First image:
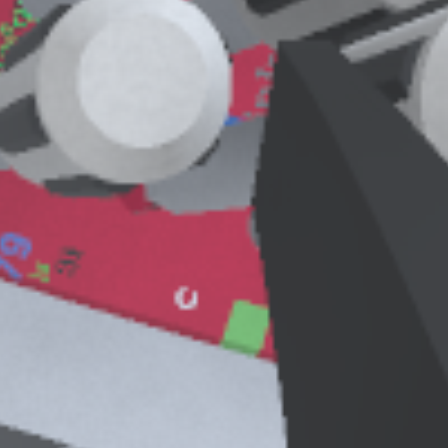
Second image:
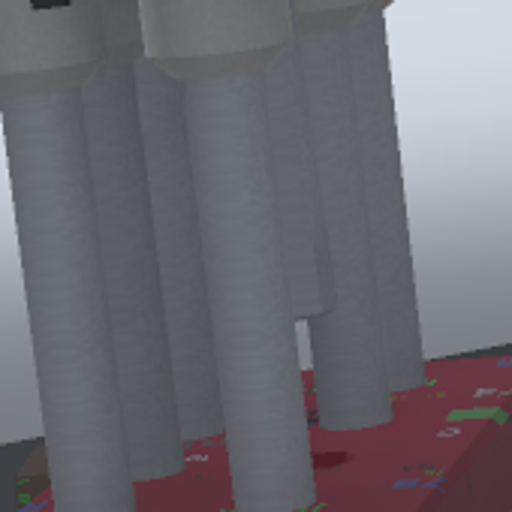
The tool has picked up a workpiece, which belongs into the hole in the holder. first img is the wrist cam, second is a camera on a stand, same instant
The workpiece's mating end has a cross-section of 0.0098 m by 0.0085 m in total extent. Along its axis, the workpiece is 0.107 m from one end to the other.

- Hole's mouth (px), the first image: (144, 181)
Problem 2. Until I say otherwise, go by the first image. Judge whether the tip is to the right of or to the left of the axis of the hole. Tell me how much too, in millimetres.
0.0 mm
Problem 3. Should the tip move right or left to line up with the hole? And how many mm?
0.0 mm
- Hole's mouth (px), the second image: (318, 460)
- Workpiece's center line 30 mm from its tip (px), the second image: (266, 80)
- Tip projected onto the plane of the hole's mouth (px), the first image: (144, 181)
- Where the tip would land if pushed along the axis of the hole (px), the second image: (318, 460)
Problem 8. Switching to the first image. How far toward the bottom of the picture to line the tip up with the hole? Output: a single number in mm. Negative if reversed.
0.0
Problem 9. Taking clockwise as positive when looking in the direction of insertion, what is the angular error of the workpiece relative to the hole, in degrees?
-19°
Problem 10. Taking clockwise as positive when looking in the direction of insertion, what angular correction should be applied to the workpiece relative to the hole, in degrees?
19°
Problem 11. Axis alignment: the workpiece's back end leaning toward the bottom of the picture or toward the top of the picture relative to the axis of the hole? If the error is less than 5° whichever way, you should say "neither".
neither
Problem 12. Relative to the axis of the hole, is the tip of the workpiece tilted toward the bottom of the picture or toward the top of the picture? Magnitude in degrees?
Down, 1°
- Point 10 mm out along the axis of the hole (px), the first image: (159, 180)
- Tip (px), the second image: (300, 316)
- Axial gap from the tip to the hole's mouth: 18.8 mm
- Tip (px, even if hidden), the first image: (173, 178)
